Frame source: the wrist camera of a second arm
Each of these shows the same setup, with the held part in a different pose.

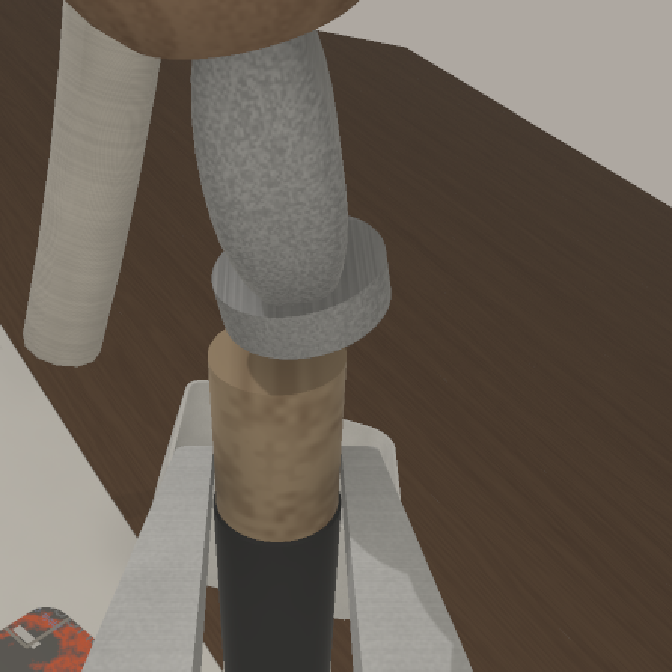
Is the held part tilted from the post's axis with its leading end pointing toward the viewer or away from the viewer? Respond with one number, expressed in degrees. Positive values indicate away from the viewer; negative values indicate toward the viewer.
5
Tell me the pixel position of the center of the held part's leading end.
(306, 304)
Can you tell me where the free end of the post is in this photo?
(277, 353)
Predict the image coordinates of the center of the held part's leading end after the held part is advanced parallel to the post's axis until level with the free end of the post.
(305, 347)

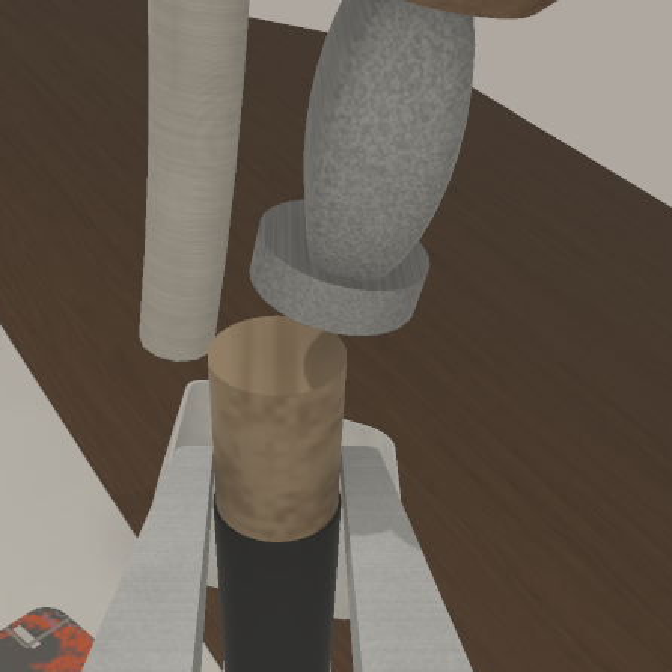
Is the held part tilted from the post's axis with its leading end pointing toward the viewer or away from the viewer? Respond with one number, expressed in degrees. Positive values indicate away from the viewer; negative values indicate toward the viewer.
0
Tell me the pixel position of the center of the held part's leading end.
(332, 287)
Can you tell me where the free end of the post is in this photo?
(277, 353)
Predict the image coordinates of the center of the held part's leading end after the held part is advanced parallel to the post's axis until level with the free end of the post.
(329, 340)

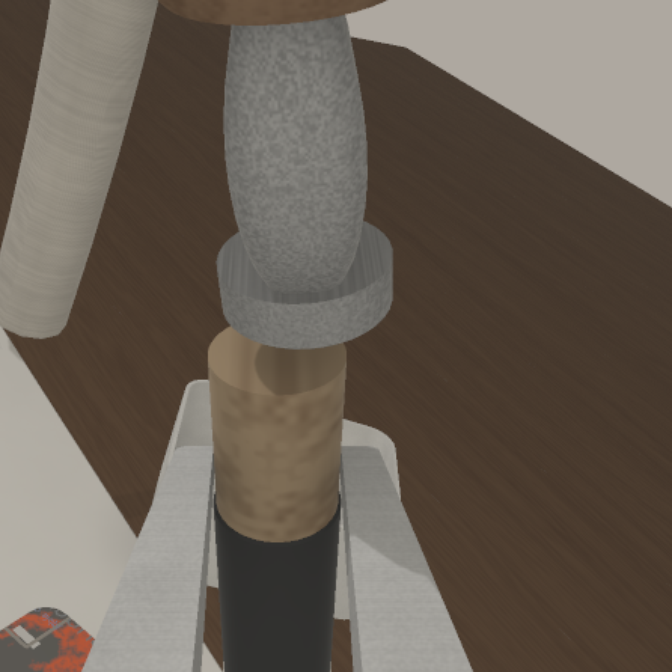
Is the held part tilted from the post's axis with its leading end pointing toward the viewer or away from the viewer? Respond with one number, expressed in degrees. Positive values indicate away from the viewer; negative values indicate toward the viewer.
2
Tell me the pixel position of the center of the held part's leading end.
(306, 299)
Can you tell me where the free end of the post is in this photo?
(277, 353)
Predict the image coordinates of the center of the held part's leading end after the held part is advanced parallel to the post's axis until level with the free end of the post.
(305, 345)
